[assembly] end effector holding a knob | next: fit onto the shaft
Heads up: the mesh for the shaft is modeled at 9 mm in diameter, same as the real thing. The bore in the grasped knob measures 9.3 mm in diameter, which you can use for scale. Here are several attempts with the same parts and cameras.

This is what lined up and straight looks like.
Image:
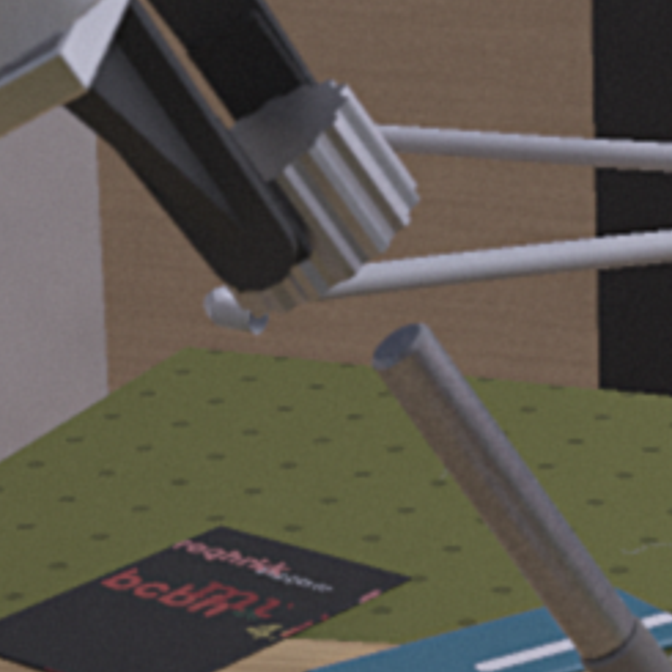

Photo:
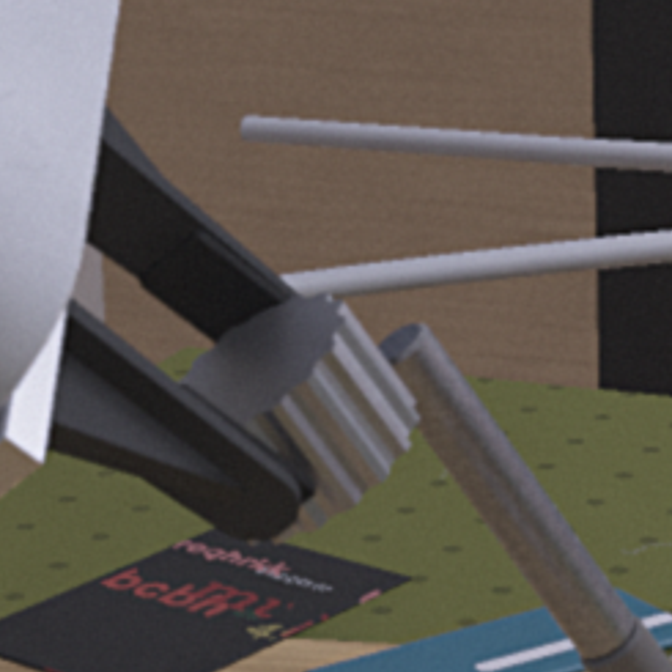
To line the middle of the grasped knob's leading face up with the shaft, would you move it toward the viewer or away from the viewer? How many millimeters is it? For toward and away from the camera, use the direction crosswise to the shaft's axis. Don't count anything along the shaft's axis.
away, 20 mm
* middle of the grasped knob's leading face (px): (325, 466)
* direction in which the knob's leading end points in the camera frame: [0.55, 0.78, 0.32]
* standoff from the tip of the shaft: 1 mm

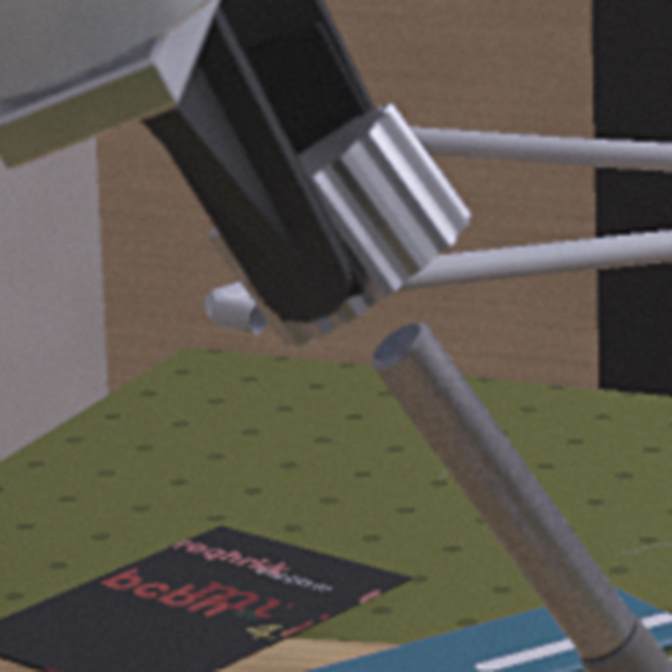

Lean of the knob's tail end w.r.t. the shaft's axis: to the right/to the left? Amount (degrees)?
left, 0.1°

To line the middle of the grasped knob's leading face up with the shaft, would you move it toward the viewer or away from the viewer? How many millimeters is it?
away, 23 mm
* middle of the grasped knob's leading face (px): (378, 280)
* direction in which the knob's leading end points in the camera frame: [0.58, 0.81, 0.07]
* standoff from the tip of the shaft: 18 mm

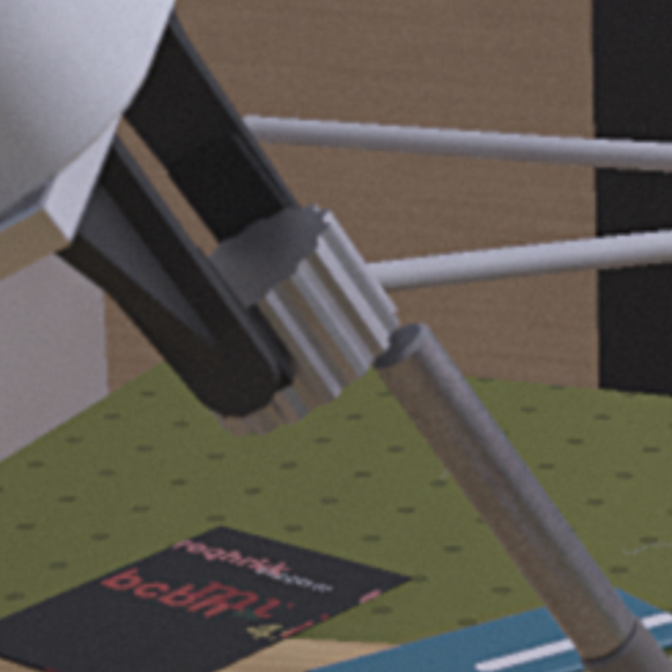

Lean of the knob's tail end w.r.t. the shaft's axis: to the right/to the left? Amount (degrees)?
right, 1.0°

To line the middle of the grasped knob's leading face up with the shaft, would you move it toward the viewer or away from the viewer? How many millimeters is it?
toward, 4 mm
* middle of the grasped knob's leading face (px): (309, 368)
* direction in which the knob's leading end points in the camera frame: [0.54, 0.80, 0.27]
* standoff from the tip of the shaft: 2 mm

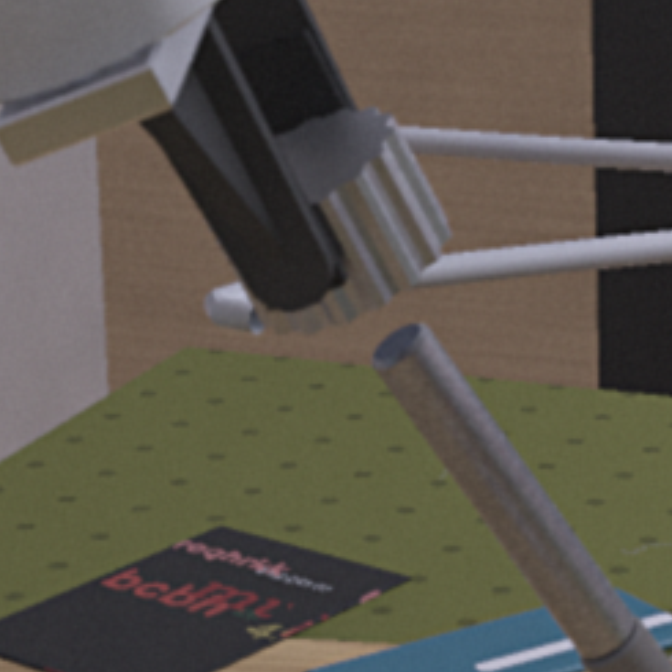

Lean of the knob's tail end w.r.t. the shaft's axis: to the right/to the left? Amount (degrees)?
right, 6.4°

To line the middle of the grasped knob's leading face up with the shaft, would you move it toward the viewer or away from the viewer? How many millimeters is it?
toward, 2 mm
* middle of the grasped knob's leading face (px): (355, 272)
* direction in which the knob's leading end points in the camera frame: [0.45, 0.84, 0.32]
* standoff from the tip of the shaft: 11 mm

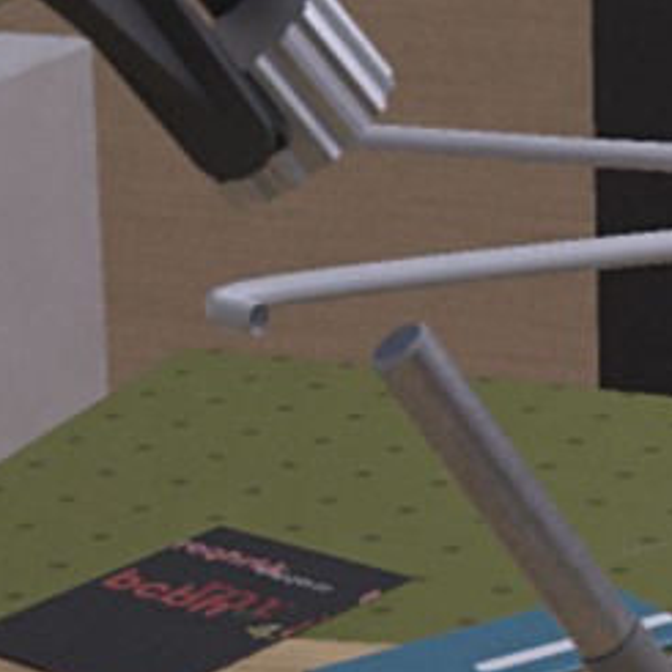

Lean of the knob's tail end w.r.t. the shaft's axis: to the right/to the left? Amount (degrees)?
left, 3.4°

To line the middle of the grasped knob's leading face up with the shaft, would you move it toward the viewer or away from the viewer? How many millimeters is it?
toward, 9 mm
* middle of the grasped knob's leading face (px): (309, 137)
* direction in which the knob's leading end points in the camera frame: [0.60, 0.75, 0.27]
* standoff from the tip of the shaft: 27 mm

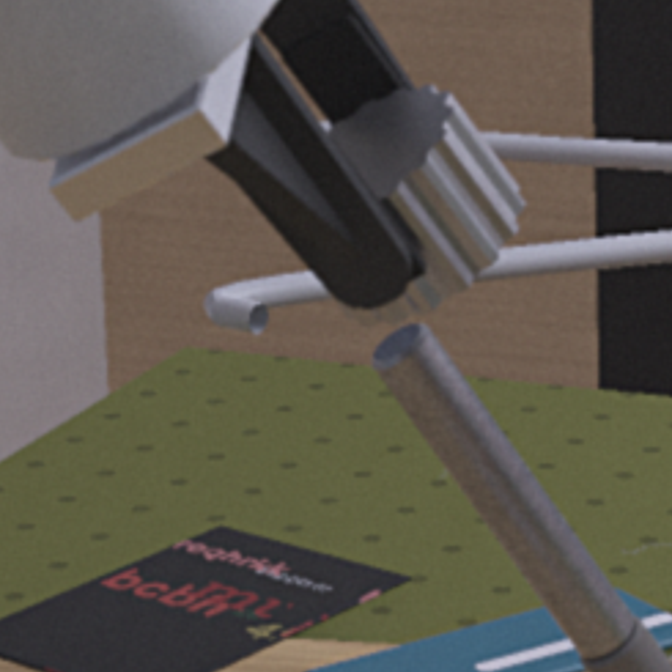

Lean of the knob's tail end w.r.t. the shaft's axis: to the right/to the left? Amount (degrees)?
left, 1.6°

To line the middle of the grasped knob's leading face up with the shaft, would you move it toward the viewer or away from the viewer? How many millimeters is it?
away, 4 mm
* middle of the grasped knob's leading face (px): (433, 252)
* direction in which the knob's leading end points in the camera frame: [0.56, 0.75, 0.36]
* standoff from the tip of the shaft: 9 mm

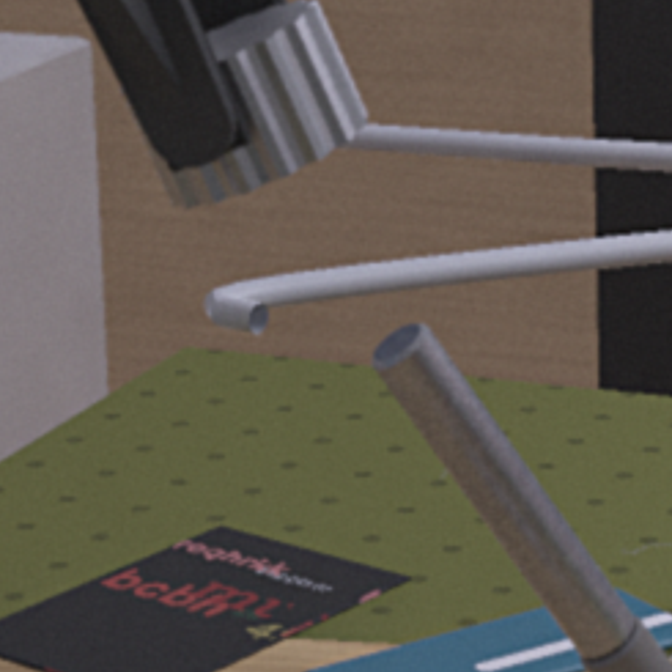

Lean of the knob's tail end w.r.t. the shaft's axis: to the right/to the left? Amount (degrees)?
right, 11.1°

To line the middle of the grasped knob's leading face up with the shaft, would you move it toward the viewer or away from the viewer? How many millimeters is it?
toward, 3 mm
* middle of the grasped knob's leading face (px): (270, 161)
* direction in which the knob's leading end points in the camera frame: [0.40, 0.90, 0.14]
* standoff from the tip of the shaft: 30 mm
